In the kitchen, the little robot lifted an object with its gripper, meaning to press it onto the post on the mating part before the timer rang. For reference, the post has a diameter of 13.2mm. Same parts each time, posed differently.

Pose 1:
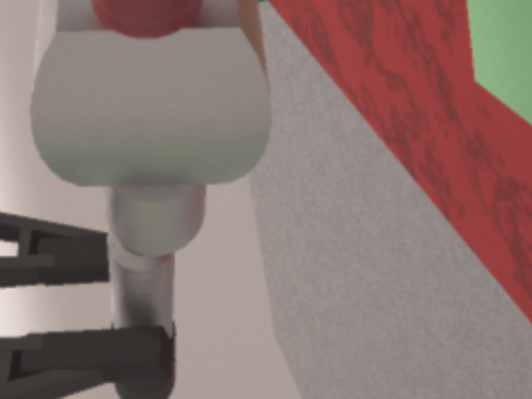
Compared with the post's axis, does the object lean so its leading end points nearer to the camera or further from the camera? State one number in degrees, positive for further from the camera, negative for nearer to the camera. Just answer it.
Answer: 4.3
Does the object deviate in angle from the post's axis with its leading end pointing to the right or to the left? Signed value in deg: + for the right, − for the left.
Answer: 1.0
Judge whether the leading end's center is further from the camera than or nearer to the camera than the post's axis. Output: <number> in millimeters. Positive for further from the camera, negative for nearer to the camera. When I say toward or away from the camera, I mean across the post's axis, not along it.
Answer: 0.3
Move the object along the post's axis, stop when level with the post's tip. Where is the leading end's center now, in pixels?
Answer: (155, 231)

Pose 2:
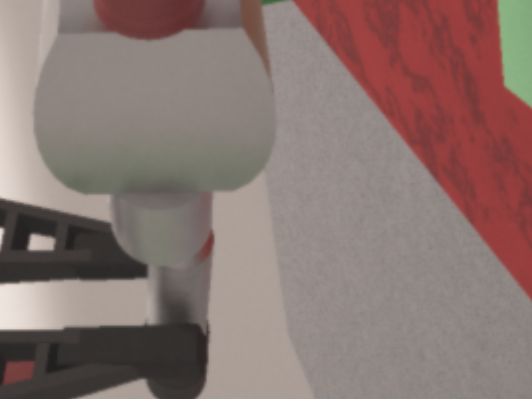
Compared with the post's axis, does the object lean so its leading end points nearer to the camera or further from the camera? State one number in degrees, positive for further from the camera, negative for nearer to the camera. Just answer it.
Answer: 2.6
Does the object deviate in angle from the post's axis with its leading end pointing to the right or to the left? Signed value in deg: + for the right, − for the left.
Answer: 1.7
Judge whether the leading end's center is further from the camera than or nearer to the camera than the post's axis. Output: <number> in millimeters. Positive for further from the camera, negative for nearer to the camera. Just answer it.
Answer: -2.8
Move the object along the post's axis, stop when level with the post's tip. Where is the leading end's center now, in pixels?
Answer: (161, 244)

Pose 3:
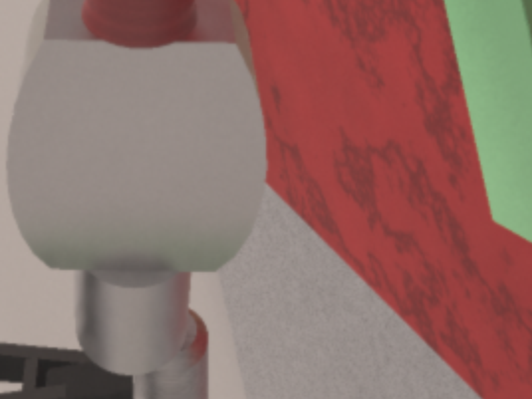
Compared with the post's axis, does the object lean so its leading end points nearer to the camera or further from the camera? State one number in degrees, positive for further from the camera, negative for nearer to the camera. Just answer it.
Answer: 0.6
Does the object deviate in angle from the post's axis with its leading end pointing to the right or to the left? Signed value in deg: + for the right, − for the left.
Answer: -3.2
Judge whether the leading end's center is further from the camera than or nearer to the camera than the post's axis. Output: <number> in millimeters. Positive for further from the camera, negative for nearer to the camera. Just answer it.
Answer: -0.7
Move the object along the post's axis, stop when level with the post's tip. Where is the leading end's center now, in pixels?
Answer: (131, 334)

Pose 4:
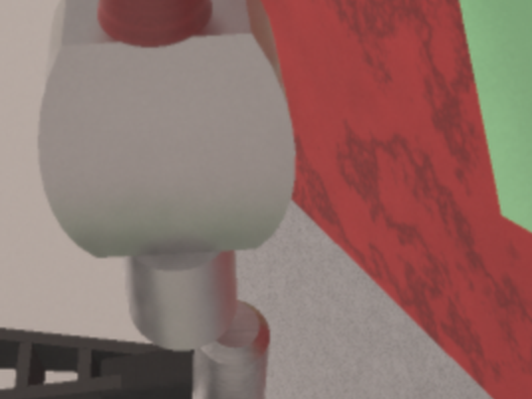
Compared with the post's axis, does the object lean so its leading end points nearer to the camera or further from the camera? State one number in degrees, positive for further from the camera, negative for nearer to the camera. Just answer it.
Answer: 3.3
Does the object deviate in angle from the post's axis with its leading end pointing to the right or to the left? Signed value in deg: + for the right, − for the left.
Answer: 3.8
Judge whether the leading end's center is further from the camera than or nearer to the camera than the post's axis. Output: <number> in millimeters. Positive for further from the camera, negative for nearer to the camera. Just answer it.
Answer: -1.1
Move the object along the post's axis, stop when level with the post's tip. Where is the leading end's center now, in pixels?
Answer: (182, 325)

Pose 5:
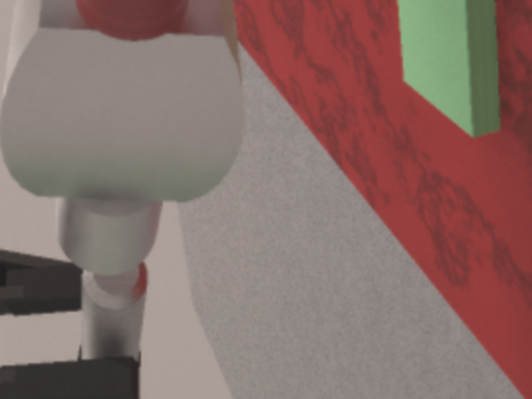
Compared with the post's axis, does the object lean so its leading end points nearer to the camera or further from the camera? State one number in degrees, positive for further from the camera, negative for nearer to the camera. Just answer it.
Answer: 0.0
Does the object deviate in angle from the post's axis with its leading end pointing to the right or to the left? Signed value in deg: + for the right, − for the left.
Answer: -1.6
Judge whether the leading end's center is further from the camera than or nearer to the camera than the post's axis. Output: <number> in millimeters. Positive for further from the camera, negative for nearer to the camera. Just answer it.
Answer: -0.9
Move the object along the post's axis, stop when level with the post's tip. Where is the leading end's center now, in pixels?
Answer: (103, 275)

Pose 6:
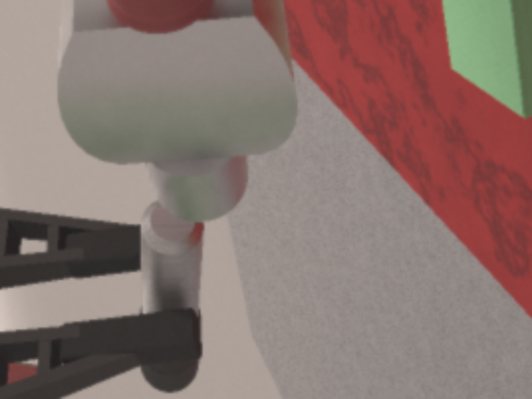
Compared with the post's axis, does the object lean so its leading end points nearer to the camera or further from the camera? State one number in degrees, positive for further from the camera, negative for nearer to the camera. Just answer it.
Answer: 9.9
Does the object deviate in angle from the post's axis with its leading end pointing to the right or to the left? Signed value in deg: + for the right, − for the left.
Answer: 6.3
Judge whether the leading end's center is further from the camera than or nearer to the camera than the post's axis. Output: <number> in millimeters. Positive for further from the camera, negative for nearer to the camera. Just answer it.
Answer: -0.8
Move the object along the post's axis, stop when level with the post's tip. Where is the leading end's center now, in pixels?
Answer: (196, 225)

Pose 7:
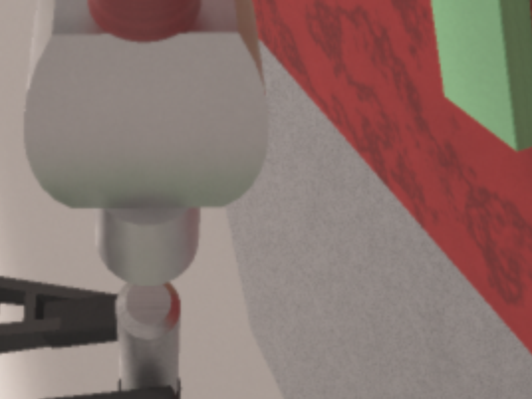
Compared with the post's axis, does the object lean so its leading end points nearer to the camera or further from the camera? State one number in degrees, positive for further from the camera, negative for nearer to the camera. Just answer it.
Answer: 0.0
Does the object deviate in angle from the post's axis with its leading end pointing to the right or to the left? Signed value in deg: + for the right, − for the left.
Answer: 0.0
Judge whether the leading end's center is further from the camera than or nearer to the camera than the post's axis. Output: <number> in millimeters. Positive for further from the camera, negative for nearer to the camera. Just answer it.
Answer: 0.0
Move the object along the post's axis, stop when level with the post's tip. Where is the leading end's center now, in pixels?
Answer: (148, 301)

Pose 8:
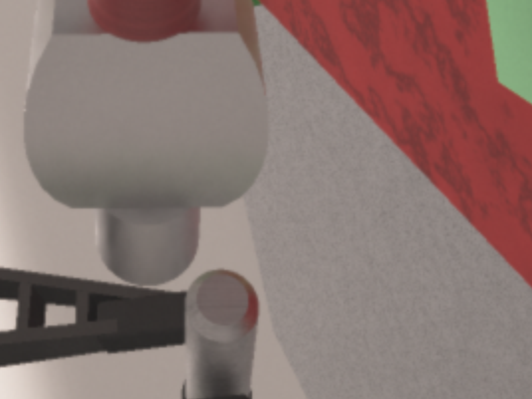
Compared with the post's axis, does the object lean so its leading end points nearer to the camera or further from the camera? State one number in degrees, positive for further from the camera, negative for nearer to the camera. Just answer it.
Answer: 0.1
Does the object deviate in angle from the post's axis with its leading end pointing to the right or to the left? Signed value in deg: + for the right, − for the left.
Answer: -1.3
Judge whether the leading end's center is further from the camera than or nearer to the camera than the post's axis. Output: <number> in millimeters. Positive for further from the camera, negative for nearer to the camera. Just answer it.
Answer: 9.0
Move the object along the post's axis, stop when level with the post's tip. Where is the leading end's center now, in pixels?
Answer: (148, 249)
